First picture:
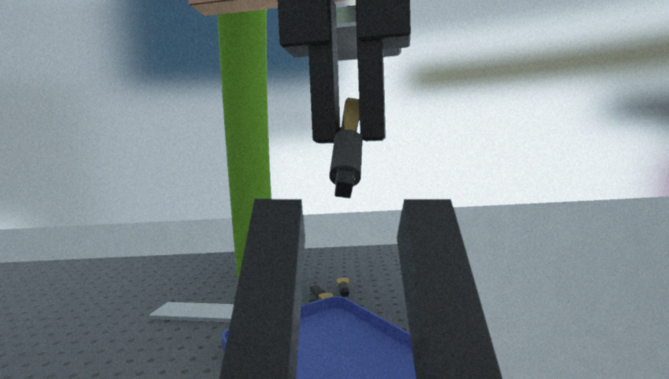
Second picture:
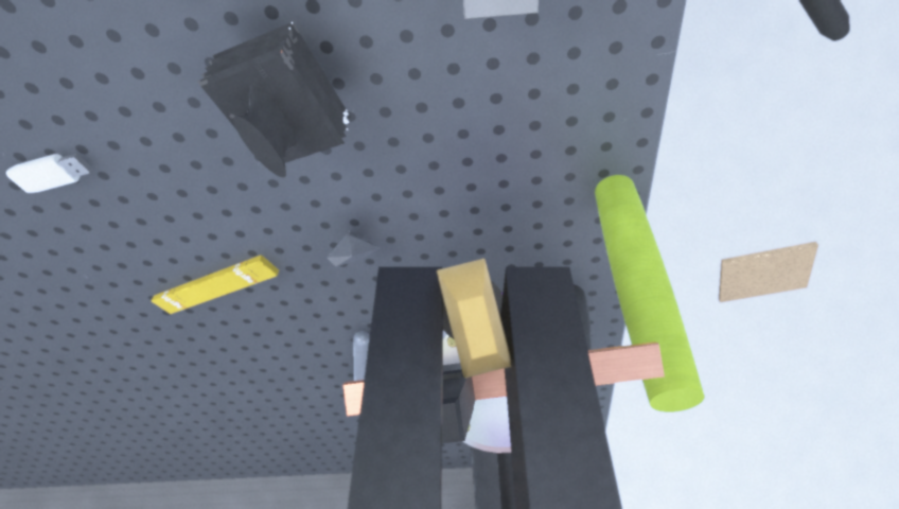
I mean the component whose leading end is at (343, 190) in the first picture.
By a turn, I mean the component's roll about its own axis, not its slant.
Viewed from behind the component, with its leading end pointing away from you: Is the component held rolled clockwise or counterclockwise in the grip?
Counterclockwise
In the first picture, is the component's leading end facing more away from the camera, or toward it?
Toward
